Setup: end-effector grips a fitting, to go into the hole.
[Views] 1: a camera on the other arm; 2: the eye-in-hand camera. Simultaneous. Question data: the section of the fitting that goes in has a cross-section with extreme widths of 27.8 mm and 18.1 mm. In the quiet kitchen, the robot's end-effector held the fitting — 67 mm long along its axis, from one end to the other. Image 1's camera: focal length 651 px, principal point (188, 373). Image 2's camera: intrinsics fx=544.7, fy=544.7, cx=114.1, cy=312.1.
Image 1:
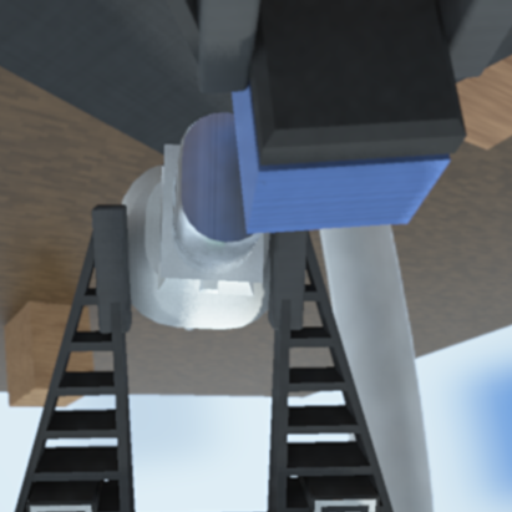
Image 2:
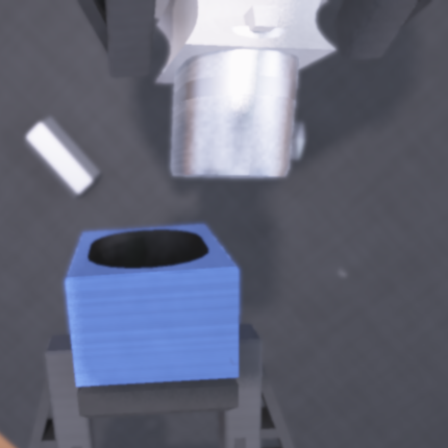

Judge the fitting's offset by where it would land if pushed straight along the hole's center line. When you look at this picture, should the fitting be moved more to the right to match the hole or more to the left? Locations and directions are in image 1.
right

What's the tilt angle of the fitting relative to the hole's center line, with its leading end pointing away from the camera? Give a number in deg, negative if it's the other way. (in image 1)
-5

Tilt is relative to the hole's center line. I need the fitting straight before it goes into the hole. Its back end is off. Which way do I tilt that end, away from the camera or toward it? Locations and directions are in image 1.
Toward the camera.

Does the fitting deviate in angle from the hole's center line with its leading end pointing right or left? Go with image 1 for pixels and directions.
Right

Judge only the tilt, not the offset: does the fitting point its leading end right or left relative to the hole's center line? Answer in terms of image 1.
Right

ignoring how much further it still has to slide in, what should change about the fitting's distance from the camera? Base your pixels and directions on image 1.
make it farther

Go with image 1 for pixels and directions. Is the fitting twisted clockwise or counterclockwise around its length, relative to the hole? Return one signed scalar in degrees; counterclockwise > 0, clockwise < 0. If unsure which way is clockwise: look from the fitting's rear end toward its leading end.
5

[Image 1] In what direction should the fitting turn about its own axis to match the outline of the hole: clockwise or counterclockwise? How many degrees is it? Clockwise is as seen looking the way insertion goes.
5 deg clockwise

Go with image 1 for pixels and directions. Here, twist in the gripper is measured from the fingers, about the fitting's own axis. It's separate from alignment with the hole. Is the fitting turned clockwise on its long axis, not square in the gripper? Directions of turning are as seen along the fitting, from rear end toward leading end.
No

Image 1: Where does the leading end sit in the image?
(226, 176)

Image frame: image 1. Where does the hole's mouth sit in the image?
(313, 134)

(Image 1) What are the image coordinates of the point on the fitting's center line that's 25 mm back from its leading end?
(209, 225)

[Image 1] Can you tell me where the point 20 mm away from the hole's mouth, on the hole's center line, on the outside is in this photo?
(295, 194)

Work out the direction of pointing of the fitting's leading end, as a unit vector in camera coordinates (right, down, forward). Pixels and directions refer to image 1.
[0.10, -0.15, -0.98]

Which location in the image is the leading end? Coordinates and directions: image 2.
(225, 176)

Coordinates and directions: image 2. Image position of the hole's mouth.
(146, 246)

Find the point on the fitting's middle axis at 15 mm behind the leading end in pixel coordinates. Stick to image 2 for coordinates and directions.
(230, 86)

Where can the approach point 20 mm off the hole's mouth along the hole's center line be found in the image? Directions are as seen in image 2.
(140, 133)

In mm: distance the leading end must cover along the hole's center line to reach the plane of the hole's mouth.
12 mm

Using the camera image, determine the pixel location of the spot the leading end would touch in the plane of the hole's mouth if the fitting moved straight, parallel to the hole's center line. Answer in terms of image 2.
(225, 241)

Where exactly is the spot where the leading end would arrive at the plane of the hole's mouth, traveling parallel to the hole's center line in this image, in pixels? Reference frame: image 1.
(230, 139)

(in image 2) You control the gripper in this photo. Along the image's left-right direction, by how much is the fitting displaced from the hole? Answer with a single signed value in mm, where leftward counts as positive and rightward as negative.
-15 mm

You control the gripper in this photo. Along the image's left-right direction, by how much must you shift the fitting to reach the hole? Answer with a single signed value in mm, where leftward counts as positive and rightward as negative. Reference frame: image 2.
+15 mm
